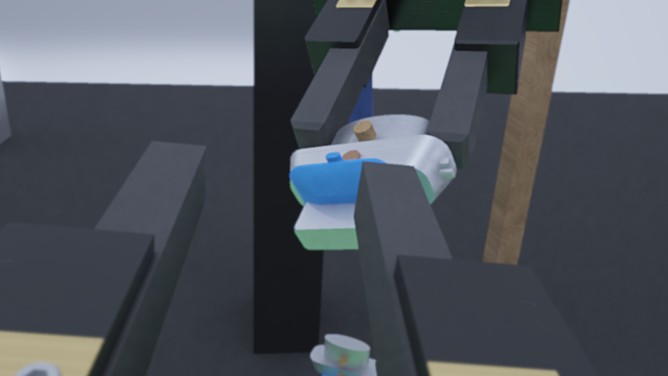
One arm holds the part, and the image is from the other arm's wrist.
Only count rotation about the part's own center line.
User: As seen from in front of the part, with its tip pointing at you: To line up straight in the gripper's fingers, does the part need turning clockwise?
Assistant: Yes
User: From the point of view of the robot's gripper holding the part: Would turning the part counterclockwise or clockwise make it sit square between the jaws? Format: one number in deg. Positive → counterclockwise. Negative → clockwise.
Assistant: 14
